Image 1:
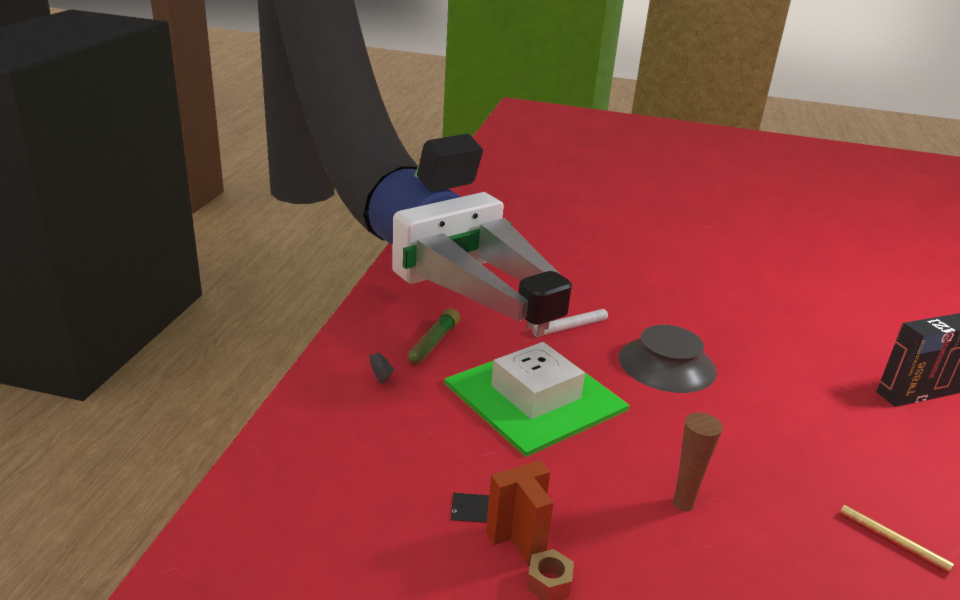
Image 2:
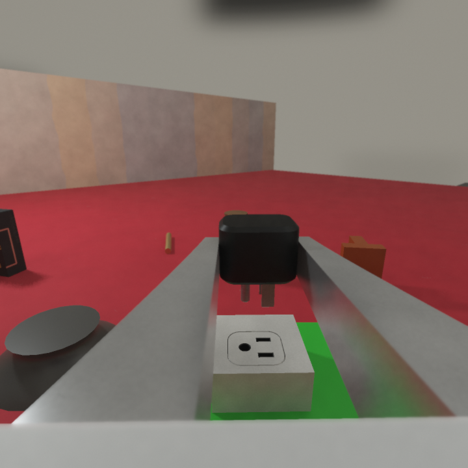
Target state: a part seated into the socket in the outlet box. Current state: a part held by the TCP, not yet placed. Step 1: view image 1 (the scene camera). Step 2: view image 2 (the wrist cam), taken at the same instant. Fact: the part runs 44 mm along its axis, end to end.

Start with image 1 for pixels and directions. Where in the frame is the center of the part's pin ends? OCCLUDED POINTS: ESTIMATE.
(539, 330)

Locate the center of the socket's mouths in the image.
(536, 361)

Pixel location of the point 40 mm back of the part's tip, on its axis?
(545, 285)

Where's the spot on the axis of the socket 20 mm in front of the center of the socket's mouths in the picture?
(538, 340)

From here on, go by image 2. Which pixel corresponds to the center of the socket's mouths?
(255, 347)

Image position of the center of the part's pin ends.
(256, 300)

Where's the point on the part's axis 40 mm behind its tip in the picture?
(257, 227)

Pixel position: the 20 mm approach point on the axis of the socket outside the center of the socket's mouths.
(256, 315)

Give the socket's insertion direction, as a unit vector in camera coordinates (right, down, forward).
[0.00, 0.95, 0.30]

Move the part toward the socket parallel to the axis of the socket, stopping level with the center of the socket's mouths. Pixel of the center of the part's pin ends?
(255, 346)

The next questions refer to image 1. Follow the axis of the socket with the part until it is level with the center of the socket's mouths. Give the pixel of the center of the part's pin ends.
(536, 361)
